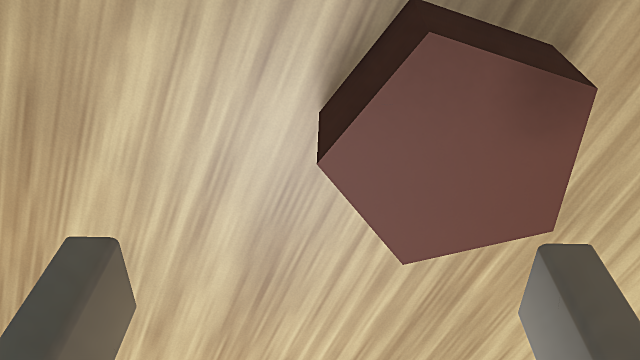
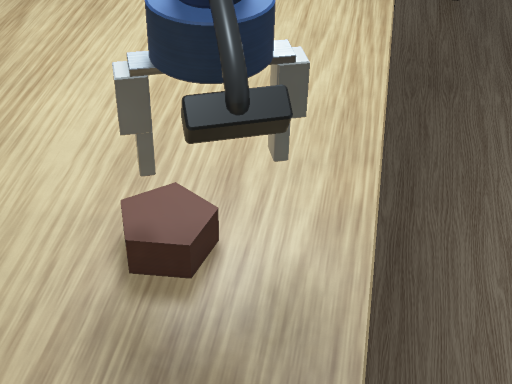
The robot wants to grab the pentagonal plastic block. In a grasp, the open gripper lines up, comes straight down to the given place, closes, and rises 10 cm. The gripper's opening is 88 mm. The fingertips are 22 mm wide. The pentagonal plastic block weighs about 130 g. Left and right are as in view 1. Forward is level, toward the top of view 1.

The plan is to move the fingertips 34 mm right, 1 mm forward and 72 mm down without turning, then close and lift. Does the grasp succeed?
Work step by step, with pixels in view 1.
Open fingertips: (299, 121) and (561, 124)
Their height above the table: 7 mm
Way in: clear.
The fingers overlap it by 27 mm from their tips.
Width at the pads: 74 mm
Once gripped, the pads press on it head-on.
Weight: about 130 g
Center of mass: (447, 136), 2 mm horizontally from the middle of where it's gripped
The pads can hold that.
Answer: Yes.

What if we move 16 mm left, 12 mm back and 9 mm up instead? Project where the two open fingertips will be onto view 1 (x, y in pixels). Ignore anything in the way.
(56, 340) and (454, 347)

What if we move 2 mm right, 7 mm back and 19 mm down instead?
(167, 243) and (506, 248)

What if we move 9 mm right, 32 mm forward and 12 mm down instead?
(160, 119) and (587, 124)

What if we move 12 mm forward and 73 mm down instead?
(195, 90) and (463, 92)

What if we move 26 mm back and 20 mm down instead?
(171, 291) and (483, 296)

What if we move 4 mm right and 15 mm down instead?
(164, 231) and (522, 236)
